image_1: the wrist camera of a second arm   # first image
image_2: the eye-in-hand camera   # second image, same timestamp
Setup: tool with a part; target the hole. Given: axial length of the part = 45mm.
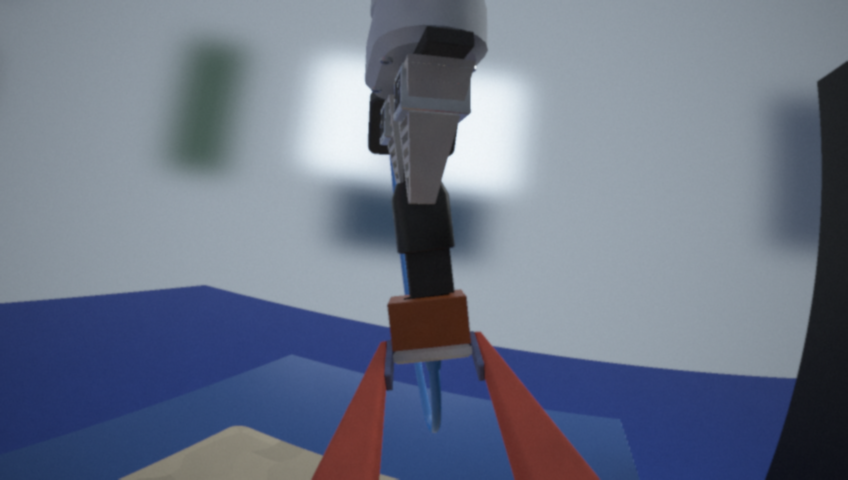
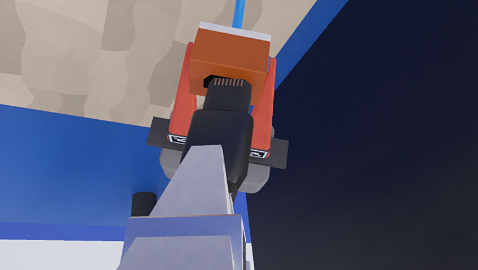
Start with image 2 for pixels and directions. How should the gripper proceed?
Roll the part 12° clockwise, as seen from its rear end. Shift the part 1.9 mm left and 0.5 mm to the far side. Then guide it straight in.
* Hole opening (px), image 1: (426, 296)
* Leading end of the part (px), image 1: (431, 294)
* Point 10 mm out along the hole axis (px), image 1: (423, 270)
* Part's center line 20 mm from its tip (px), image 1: (425, 244)
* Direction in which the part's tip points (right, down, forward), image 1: [0.11, 0.99, -0.01]
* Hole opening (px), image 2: (225, 84)
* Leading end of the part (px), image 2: (230, 84)
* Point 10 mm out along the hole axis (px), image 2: (221, 103)
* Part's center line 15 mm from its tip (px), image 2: (224, 114)
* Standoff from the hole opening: 0.2 mm
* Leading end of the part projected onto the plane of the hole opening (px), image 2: (230, 84)
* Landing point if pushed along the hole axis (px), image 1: (431, 295)
